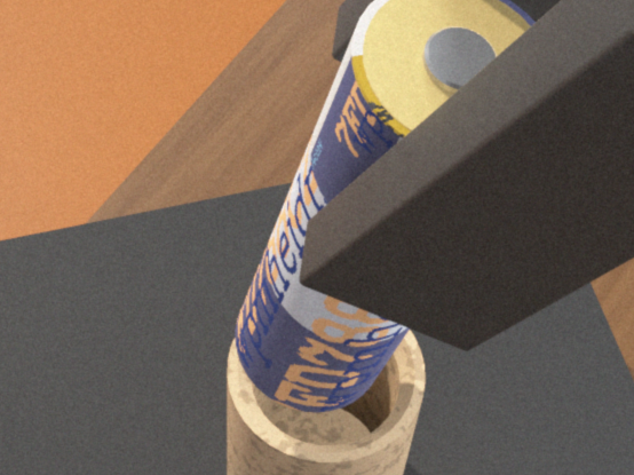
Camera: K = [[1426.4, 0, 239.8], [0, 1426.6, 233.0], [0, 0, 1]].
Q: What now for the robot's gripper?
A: Swing the grasped cell's top 10° to the left and 4° further from the camera, pivoting on its lower end. Shift the grasped cell 2.9 mm to the right and 1.0 mm further from the camera. Then guide it straight in.
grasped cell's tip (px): [308, 342]
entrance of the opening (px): [326, 370]
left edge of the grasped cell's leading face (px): [235, 328]
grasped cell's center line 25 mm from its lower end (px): [350, 265]
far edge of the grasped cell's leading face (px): [317, 275]
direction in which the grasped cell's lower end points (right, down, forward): [-0.16, 0.45, 0.88]
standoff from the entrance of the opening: 9.8 mm
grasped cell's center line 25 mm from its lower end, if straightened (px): [318, 246]
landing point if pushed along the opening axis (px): [305, 374]
